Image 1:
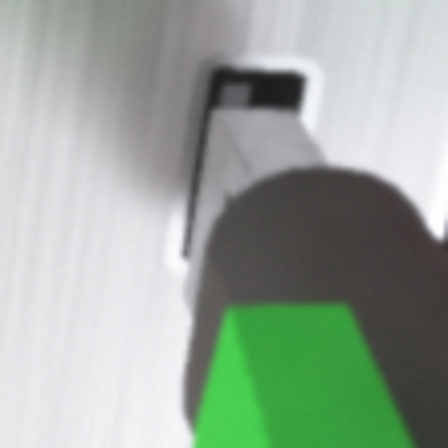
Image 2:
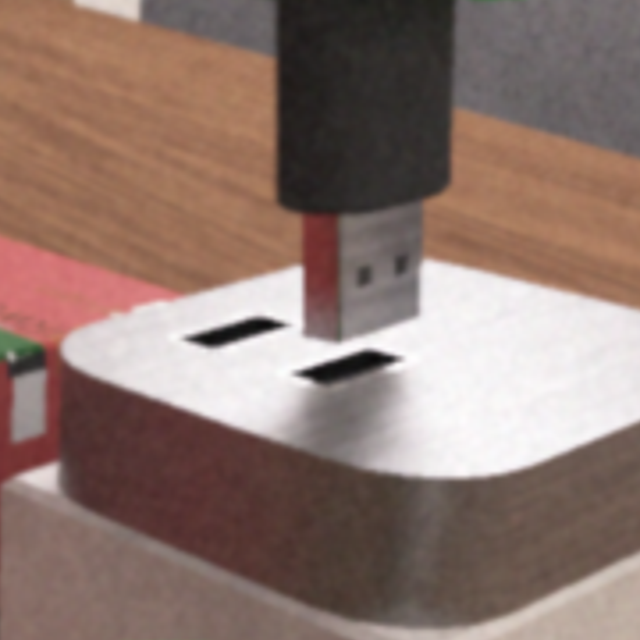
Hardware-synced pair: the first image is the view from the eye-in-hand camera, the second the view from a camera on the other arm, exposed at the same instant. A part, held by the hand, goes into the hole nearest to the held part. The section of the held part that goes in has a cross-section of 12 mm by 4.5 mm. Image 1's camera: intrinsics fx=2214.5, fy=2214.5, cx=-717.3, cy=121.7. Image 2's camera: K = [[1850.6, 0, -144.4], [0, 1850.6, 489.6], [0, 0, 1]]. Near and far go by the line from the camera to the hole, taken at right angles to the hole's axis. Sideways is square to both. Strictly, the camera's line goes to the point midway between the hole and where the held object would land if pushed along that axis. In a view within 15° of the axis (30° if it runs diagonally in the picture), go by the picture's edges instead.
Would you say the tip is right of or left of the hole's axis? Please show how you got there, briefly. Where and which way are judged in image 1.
Tip at (238,206), hole at (242,169)
Gap along the axis ≈ 3.8 mm
Pushed straight in, it lands at (228,175)
Its miss has a component of 15.6 px left
Scale that way ≈ 18.98 px/mm
Offset = 15.6 / 18.98 = 0.8 mm
So: left
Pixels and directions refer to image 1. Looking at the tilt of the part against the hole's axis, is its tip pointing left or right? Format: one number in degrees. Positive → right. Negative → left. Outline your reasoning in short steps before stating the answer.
Tip at (238,206)
10 mm back along its center line: (286,296)
If it were straight, that would be at (266,295)
The difference has a component of 18.5 px right
At about 20.99 px/mm, that's 18.5 / 20.99 = 0.9 mm
Its rear end leans asin(0.9 / 10) = 5° that way, so its tip points left
So: -5
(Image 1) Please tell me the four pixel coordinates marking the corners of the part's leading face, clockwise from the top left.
(212,107), (299,109), (263,301), (179,298)
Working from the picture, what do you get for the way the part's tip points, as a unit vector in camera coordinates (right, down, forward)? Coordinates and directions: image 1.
[0.14, -0.43, 0.89]
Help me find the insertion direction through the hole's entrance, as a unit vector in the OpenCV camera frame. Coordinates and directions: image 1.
[0.23, -0.43, 0.87]
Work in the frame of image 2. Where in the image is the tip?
(361,328)
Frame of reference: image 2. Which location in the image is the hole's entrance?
(348,366)
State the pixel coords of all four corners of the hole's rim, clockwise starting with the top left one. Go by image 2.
(282,373), (368,346), (413,359), (326,388)
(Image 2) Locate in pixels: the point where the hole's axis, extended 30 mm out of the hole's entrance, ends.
(379,38)
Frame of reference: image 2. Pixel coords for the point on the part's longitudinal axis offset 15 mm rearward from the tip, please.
(363,165)
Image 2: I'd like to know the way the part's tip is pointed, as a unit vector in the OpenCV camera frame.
[0.07, 0.95, 0.32]
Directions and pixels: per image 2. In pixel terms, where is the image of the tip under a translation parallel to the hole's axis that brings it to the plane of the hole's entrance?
(357,367)
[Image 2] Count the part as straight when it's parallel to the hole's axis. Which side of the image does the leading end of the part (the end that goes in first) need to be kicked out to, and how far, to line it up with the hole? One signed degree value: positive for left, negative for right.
4°
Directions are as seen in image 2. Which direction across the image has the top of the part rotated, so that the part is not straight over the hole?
Left
